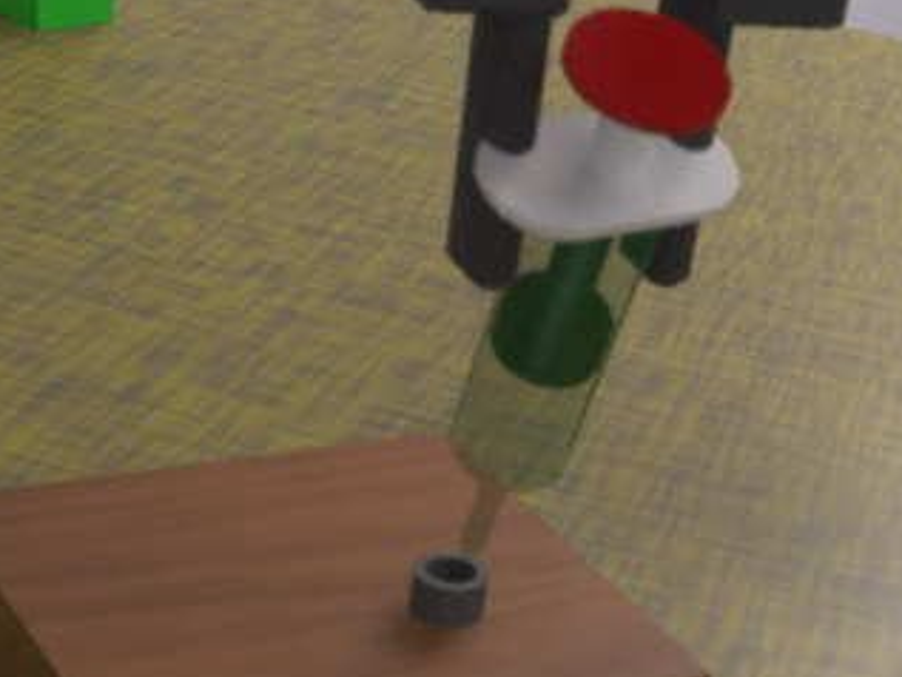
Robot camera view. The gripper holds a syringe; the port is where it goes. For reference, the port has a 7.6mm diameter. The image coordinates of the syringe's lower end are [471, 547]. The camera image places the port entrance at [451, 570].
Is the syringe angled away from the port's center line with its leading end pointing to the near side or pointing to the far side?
far side
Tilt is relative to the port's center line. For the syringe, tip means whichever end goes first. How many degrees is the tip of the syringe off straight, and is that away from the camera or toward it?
22°, away from the camera
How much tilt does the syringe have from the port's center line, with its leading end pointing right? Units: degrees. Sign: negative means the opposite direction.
-8
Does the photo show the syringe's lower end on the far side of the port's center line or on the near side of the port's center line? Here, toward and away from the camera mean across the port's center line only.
near side
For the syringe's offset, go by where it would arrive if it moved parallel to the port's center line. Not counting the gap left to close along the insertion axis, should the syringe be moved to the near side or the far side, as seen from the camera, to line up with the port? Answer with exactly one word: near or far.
far
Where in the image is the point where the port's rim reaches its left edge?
[424, 566]
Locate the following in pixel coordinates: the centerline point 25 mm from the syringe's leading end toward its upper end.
[513, 432]
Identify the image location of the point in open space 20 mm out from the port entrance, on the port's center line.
[467, 445]
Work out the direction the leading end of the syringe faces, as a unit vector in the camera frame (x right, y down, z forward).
[-0.31, 0.61, 0.73]
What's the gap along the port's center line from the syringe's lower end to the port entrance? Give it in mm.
7 mm
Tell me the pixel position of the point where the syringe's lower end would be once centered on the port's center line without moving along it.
[457, 526]
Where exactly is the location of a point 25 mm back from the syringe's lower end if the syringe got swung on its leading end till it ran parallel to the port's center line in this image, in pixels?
[493, 384]
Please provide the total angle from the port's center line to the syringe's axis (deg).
24 degrees
